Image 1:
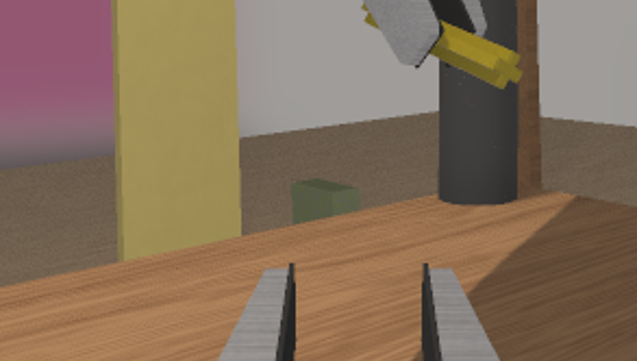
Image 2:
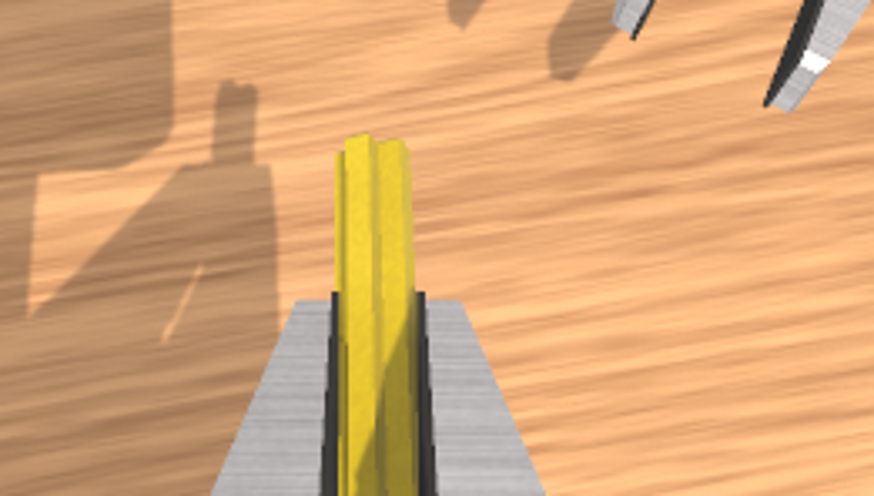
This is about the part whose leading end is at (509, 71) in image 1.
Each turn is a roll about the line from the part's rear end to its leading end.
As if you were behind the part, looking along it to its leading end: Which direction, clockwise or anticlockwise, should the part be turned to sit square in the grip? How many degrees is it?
25° clockwise
